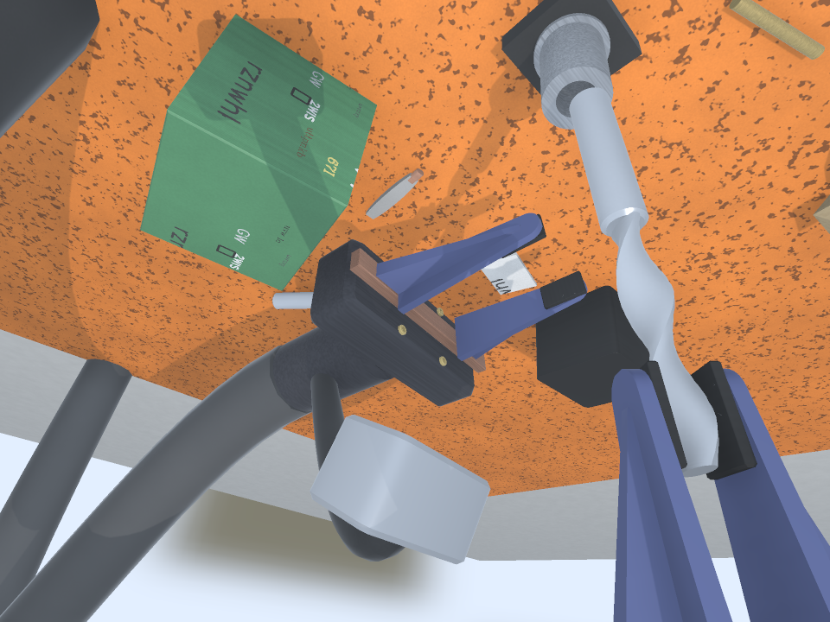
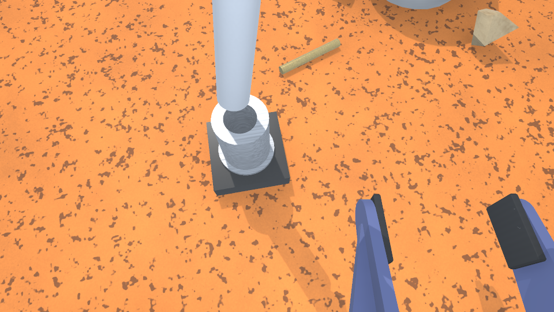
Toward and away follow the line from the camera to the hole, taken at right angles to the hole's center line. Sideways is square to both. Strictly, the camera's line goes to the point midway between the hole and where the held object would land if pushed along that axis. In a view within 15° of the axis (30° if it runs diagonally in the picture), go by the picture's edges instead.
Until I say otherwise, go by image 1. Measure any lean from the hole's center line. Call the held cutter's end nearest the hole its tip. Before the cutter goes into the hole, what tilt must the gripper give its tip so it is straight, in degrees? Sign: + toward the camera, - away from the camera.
-6.9°
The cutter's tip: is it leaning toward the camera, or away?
toward
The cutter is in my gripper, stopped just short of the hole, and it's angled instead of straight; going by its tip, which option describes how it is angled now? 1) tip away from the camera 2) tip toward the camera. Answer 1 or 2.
2
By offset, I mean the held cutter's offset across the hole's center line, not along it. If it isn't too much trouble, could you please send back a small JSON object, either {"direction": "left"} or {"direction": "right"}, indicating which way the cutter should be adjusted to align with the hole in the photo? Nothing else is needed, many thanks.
{"direction": "left"}
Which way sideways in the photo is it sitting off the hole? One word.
right
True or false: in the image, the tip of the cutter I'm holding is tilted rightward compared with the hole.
False
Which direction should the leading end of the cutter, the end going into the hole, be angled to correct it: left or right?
right
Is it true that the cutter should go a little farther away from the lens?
Yes
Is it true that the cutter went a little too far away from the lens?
No
